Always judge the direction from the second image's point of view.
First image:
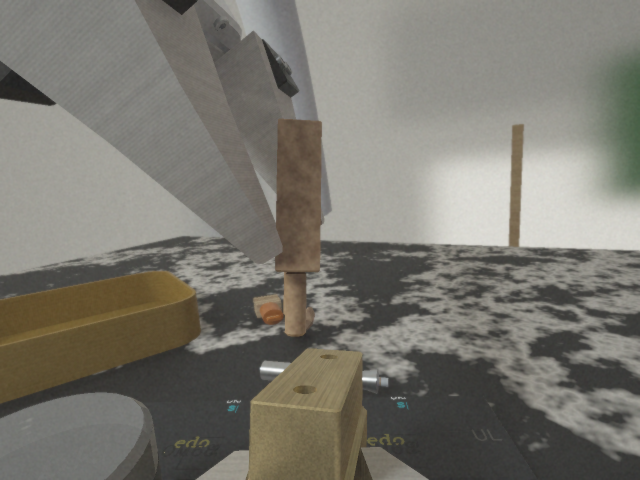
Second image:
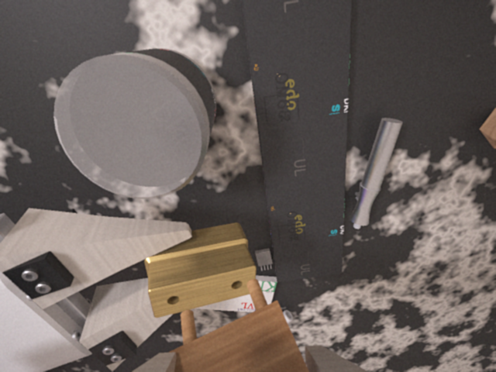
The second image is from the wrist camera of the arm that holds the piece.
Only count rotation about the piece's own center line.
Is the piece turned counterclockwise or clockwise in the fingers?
Counterclockwise
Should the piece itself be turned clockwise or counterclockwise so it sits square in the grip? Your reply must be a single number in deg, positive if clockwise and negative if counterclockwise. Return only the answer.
18.3
